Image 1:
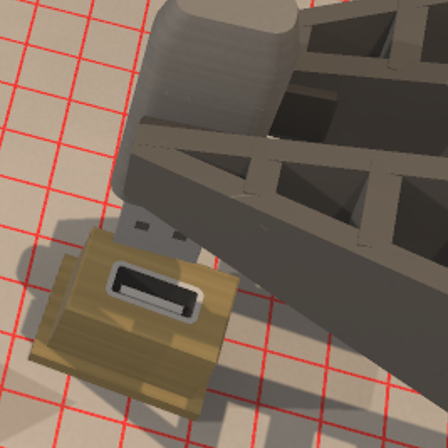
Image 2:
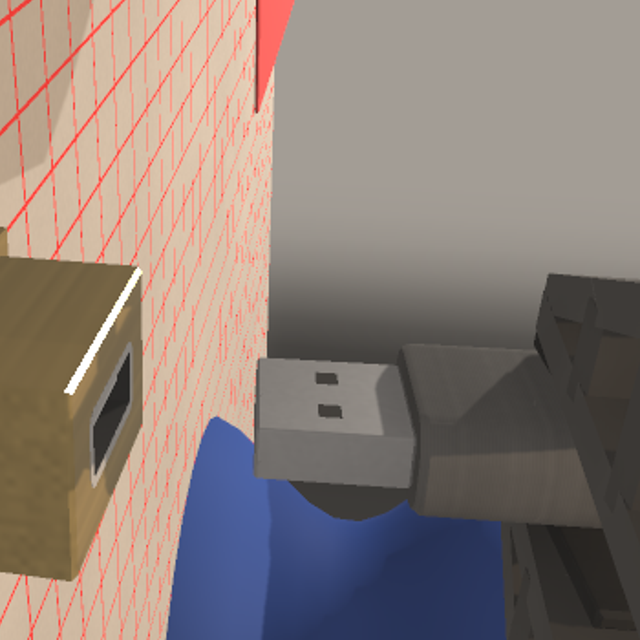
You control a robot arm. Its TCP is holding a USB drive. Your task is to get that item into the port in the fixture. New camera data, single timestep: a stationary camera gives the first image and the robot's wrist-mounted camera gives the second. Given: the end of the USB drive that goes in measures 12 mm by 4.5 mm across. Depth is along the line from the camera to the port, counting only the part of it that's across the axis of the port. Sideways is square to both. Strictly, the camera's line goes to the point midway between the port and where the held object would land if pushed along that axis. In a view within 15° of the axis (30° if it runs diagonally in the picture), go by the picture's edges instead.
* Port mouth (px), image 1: [154, 291]
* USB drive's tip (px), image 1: [156, 241]
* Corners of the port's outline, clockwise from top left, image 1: [119, 264], [198, 293], [190, 319], [110, 290]
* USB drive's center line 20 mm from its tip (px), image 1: [186, 154]
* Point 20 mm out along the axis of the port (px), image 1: [197, 221]
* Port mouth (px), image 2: [112, 410]
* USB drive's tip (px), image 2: [255, 414]
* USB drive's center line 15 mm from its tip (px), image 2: [443, 426]
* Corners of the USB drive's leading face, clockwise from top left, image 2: [257, 355], [256, 429], [253, 479], [254, 401]
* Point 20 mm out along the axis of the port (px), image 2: [366, 436]
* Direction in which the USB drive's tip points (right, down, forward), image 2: [-0.99, -0.05, 0.10]
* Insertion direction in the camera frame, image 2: [-0.98, -0.07, 0.21]
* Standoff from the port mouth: 11.1 mm
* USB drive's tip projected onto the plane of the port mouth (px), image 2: [122, 401]
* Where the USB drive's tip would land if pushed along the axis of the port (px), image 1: [135, 279]
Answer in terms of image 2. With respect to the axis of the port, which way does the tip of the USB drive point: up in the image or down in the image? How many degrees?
2 degrees down
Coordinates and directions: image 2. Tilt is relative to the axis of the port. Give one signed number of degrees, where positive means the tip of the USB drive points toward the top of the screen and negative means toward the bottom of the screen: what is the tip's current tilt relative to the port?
-2
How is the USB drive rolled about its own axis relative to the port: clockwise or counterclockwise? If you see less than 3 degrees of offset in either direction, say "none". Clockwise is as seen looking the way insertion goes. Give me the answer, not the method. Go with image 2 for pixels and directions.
none
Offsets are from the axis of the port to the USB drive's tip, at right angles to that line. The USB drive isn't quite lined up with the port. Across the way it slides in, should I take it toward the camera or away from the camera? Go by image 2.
toward
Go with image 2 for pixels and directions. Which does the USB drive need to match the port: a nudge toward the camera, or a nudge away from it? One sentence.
It needs a nudge toward the camera.
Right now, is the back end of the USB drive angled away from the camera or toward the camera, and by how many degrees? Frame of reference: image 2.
Away from the camera, 6 degrees
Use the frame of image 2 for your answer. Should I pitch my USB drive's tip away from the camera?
Yes.
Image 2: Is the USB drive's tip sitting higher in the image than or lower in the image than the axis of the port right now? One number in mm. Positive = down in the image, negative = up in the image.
-0.9
